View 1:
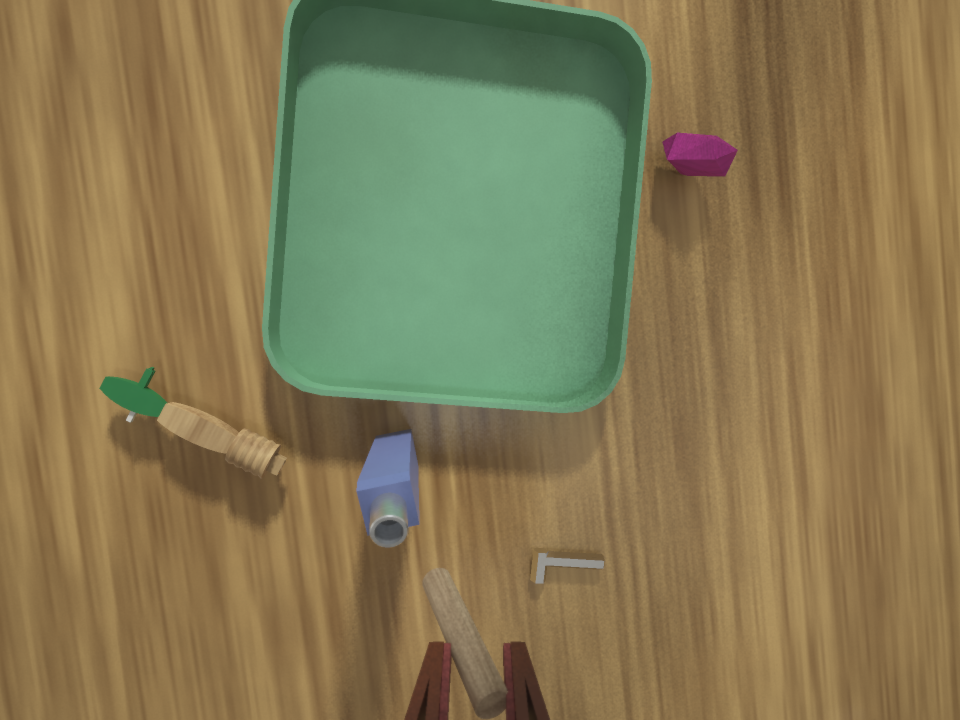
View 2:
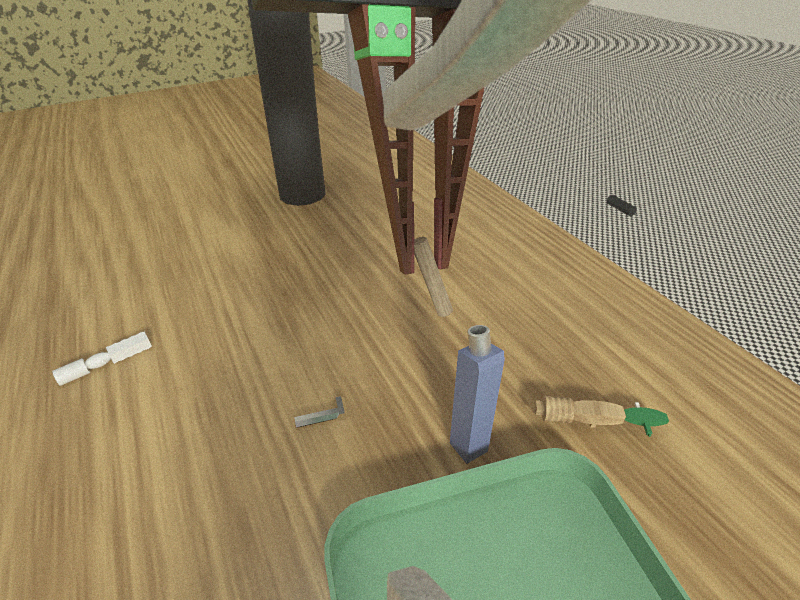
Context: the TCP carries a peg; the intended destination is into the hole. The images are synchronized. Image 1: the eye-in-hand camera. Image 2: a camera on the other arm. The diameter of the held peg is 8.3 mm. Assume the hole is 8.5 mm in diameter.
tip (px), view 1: (436, 579)
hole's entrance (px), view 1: (389, 532)
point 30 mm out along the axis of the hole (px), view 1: (390, 607)
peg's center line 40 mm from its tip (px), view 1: (488, 695)
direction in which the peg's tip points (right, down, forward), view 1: [-0.36, -0.30, 0.88]
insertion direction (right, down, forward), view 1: [-0.16, -0.33, 0.93]
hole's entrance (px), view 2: (478, 330)
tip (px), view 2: (445, 312)
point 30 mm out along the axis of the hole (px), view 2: (472, 276)
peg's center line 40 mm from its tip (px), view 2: (420, 245)
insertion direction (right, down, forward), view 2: [0.17, 0.89, 0.42]
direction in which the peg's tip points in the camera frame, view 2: [0.35, 0.81, 0.47]
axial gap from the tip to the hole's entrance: 11 mm
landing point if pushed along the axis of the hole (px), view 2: (447, 330)
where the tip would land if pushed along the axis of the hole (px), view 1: (432, 554)
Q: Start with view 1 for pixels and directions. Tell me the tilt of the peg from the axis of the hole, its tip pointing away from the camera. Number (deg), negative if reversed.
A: 0.3
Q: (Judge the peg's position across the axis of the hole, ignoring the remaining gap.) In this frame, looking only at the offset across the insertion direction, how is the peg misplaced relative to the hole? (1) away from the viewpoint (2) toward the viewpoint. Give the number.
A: 1
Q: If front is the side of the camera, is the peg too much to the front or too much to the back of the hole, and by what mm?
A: Too much to the back, 10 mm.
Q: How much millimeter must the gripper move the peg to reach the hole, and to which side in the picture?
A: 12 mm to the left
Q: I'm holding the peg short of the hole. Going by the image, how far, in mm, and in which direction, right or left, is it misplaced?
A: 12 mm, right
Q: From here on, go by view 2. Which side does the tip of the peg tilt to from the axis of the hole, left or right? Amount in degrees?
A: right, 10.5 degrees
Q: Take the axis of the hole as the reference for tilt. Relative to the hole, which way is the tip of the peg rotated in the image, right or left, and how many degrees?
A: Right, 10.5 degrees
